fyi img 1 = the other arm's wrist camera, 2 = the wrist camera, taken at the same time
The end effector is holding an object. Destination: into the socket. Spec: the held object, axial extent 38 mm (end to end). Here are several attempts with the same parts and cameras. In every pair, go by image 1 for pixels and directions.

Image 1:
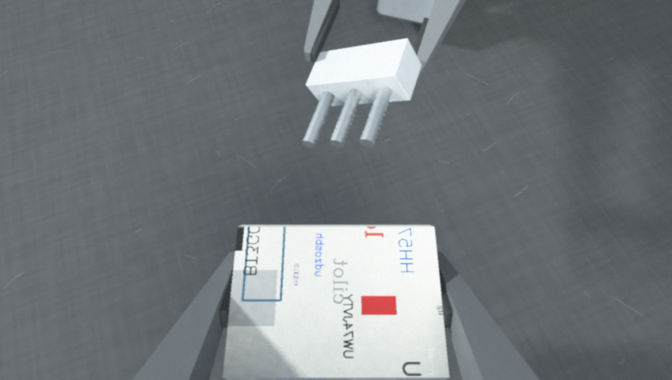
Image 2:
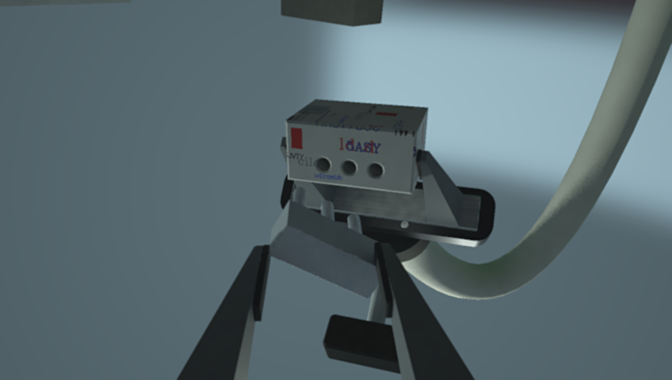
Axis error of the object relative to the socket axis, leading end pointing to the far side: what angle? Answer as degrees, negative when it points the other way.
+3

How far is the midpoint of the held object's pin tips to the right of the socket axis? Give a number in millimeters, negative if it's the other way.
-0.3
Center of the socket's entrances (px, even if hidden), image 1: (337, 235)
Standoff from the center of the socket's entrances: 31.2 mm

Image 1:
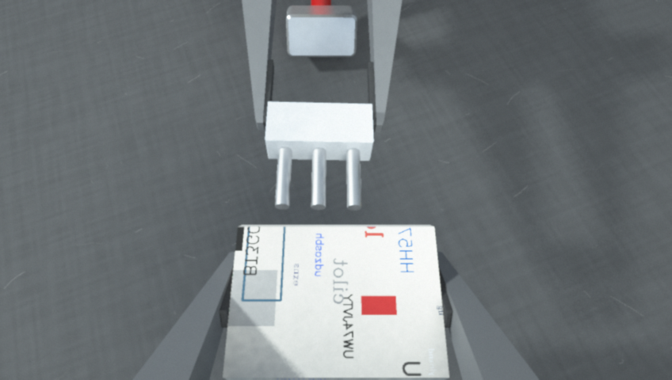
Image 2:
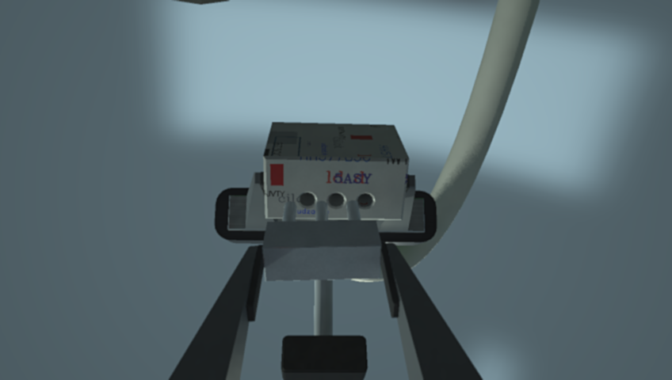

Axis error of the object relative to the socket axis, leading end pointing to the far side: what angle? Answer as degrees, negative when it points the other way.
0

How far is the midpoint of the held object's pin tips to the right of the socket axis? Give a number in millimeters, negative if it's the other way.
-6.3
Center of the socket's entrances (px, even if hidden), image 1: (337, 235)
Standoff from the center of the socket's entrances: 11.3 mm

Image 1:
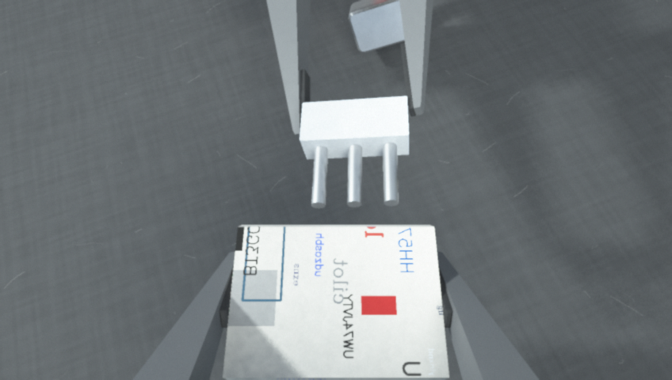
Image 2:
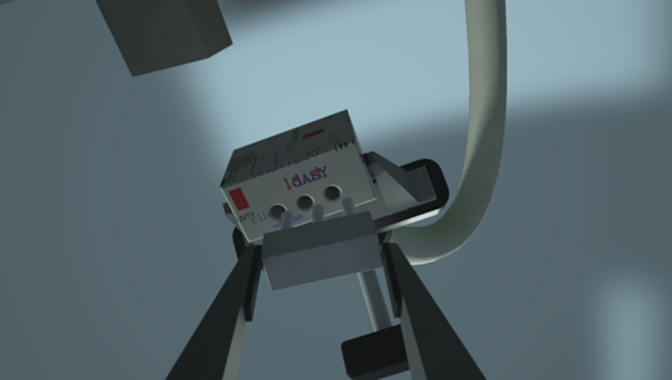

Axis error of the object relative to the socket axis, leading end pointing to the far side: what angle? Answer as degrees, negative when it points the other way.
-1

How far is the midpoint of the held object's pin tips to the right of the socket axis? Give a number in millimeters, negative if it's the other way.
+5.5
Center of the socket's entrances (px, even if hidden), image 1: (337, 235)
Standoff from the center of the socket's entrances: 11.2 mm
